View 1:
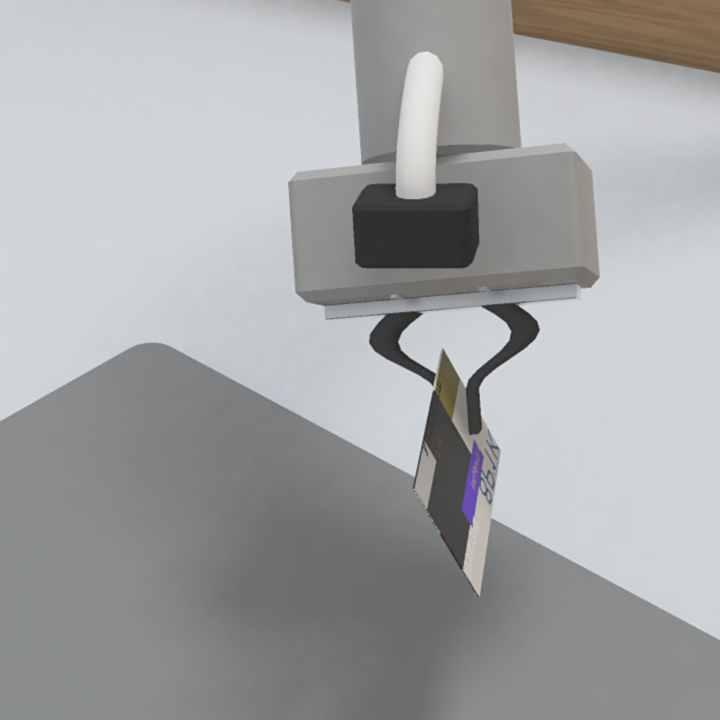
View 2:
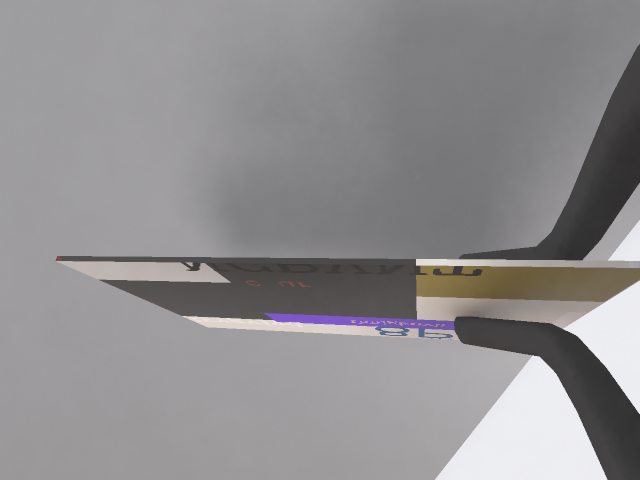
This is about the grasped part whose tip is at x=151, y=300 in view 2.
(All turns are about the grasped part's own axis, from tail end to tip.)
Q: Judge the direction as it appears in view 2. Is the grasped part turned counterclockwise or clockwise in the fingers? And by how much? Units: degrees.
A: 15° clockwise
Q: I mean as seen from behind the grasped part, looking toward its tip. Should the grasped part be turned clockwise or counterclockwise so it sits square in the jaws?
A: counterclockwise
